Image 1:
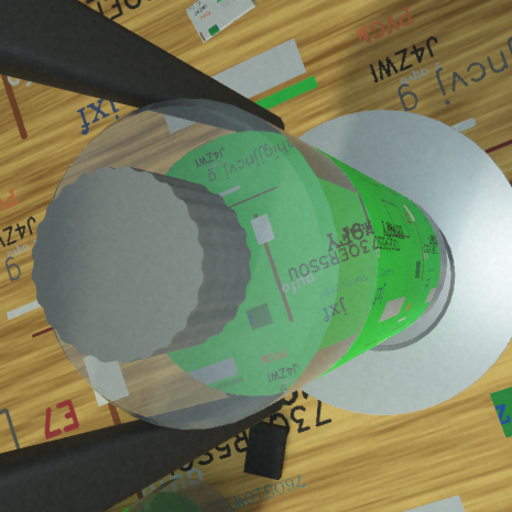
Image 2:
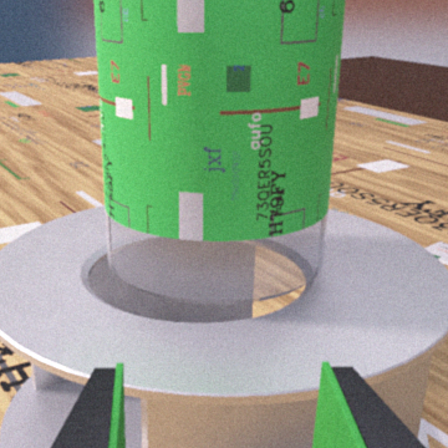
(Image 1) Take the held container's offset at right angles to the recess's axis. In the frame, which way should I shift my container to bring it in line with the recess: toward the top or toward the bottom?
bottom
